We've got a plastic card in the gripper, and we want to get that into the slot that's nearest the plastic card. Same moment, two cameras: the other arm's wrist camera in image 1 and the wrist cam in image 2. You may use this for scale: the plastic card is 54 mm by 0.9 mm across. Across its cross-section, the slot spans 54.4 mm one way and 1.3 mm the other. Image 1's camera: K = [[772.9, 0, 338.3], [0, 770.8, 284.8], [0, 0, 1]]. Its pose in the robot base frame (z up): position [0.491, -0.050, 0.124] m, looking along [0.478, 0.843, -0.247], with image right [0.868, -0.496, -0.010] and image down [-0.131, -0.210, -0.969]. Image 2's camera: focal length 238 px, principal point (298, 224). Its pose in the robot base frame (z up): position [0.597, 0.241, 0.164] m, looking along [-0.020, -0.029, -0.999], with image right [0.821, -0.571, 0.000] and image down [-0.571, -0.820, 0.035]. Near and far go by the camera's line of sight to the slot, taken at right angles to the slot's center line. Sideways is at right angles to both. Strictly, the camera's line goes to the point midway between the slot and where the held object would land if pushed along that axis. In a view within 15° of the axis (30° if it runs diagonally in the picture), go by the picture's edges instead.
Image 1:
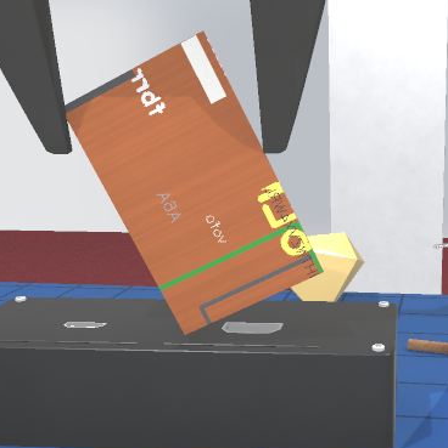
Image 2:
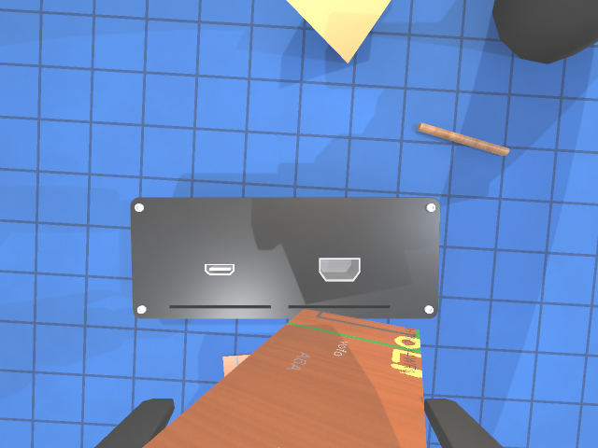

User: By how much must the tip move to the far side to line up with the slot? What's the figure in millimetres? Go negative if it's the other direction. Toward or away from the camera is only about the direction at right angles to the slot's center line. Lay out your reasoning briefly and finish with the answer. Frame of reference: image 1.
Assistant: Image 1: tip at (253, 304), slot at (239, 345)
Image 2: tip at (355, 318), slot at (339, 306)
Let g be the gap along the axis, d the offset away from image 1's camera, and s the offset to the right in image 1
s ≈ 5.2 mm
In image 1 it looks 13.9 mm out along the axis: 0.95 g + 0.32 d = 13.9
In image 2 it looks 7.8 mm out along the axis: 0.39 g - 0.9 d + 0.18 s = 7.8
Solving: g = 15.0 mm, d = -1.1 mm
=> 1.1

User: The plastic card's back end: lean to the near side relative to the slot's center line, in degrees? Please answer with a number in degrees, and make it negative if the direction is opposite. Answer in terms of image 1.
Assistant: -6

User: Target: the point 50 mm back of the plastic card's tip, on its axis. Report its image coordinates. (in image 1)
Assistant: (183, 171)

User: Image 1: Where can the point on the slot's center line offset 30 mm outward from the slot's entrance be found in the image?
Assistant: (236, 261)

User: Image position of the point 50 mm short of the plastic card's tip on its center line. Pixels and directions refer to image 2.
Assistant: (318, 387)

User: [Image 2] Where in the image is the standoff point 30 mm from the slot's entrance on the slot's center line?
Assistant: (351, 334)

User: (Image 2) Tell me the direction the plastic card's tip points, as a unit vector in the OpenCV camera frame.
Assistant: [0.43, -0.03, 0.90]

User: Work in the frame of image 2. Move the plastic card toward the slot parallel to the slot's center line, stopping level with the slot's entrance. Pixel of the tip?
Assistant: (349, 306)

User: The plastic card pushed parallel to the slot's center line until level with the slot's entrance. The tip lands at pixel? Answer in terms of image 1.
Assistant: (254, 345)

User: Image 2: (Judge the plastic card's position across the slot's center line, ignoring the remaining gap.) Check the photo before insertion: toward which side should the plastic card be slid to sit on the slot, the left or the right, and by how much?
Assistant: The left, 4.8 mm

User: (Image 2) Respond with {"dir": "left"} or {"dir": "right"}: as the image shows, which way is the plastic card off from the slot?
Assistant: {"dir": "right"}
